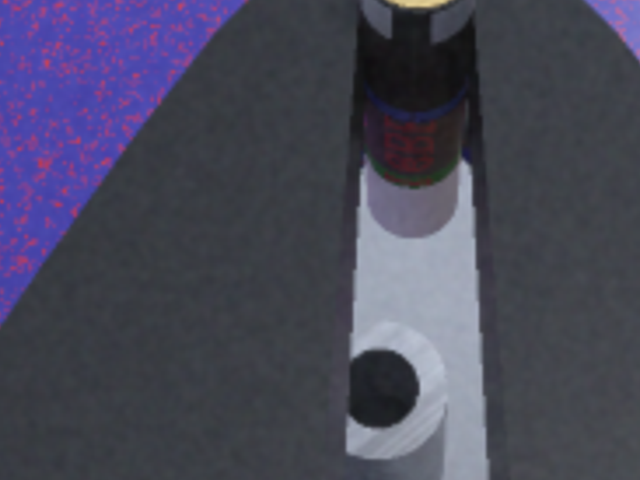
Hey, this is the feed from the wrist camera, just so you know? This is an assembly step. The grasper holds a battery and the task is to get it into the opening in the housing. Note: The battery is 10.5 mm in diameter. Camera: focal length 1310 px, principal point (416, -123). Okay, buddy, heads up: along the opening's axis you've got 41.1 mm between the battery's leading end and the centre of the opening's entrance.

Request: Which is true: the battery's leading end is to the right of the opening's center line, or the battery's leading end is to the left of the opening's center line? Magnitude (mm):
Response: Right, 4.8 mm
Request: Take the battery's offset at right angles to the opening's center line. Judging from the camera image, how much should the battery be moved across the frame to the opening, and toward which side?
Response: 4.8 mm toward the left
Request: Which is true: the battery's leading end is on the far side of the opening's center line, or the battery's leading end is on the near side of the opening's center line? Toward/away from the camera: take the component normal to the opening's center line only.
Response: Far side
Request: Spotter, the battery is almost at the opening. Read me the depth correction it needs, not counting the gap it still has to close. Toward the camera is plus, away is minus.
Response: +6.0 mm
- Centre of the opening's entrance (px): (379, 387)
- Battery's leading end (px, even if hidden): (412, 197)
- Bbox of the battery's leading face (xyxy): [368, 158, 456, 238]
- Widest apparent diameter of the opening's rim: 82 px
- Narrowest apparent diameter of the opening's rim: 79 px
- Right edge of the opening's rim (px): (419, 386)
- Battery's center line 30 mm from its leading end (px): (416, 51)
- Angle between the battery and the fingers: 68 degrees
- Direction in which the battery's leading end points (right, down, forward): [-0.01, 0.66, 0.75]
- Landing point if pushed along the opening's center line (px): (412, 342)
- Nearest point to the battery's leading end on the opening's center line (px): (371, 248)
